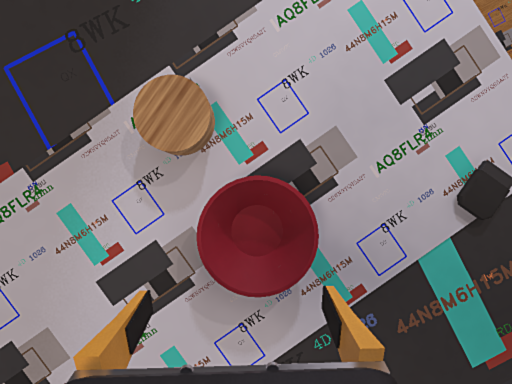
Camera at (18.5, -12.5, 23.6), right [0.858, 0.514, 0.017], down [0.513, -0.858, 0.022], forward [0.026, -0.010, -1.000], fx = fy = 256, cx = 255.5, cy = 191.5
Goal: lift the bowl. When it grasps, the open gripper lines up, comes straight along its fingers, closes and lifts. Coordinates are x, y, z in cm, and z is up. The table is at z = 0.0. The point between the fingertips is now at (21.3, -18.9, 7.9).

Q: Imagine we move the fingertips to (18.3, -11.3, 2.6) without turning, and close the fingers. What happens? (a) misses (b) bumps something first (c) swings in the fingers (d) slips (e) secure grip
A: d

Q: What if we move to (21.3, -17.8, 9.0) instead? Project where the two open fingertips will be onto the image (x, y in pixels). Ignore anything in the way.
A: (154, 293) and (337, 289)

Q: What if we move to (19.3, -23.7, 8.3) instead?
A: (79, 354) and (254, 349)

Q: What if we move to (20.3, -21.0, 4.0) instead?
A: (146, 294) and (282, 290)

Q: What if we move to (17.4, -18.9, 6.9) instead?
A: (105, 263) and (266, 259)

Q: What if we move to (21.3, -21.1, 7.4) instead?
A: (137, 327) and (302, 322)

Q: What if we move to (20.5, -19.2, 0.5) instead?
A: (175, 262) and (291, 259)

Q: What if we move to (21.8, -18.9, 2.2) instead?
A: (183, 273) and (307, 270)
